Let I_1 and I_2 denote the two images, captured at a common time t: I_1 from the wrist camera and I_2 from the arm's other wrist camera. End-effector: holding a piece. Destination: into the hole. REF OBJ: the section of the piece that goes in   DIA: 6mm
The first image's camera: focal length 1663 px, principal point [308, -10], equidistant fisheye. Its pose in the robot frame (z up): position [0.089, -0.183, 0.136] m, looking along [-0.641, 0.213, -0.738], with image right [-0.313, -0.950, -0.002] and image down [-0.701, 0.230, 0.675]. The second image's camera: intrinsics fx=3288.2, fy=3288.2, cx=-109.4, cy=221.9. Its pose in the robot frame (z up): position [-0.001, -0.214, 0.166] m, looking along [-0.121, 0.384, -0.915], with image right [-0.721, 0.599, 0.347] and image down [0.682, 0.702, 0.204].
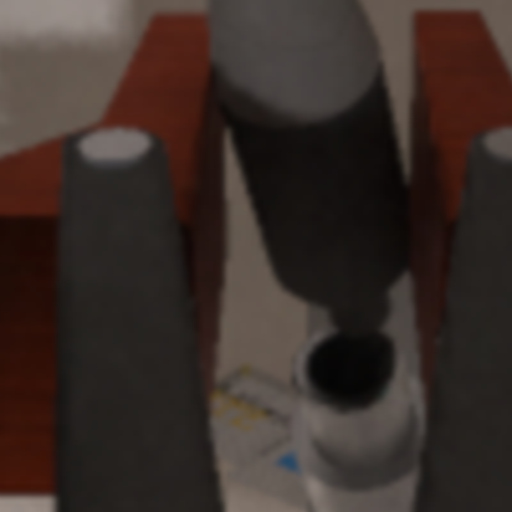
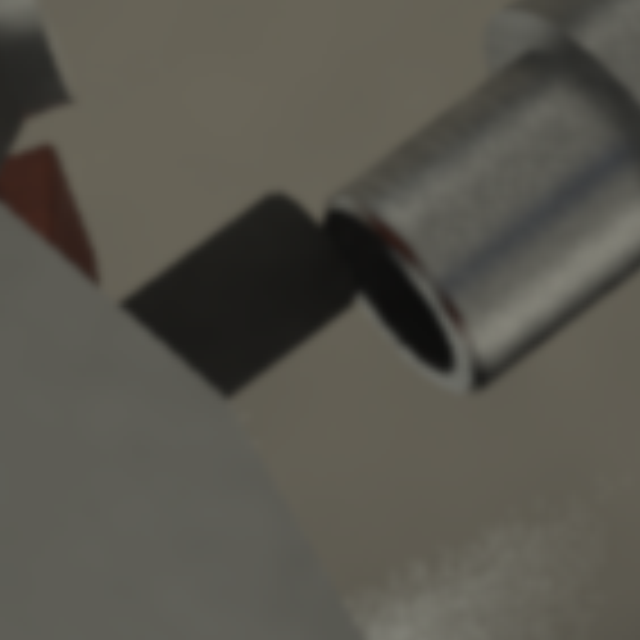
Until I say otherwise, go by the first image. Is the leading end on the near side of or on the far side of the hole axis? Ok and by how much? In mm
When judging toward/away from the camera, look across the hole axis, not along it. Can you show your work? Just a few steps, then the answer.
The first image: leading end at [360, 311], hole at [346, 364]
The second image: leading end at [314, 246], hole at [395, 300]
Let g be the gap along the axis, d the offset away from the first image's camera, and s the offset to the right in the first image
s ≈ 2.5 mm
In the first image it looks 4.3 mm out along the axis: 0.58 g + 0.81 d - 0.01 s = 4.3
In the second image it looks 1.3 mm out along the axis: 0.96 g + 0.27 d - 0.08 s = 1.3
Solving: g = 0.1 mm, d = 5.3 mm
Final answer: far side, 5.3 mm
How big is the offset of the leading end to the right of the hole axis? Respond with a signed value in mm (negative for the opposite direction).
2.5
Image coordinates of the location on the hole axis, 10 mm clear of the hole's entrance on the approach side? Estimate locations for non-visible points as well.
[327, 298]
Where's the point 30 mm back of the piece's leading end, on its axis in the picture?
[302, 87]
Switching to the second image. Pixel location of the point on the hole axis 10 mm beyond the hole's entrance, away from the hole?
[205, 443]
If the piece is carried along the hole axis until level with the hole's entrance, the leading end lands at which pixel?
[317, 244]
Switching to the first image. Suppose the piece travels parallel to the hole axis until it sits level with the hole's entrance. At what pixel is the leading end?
[360, 312]
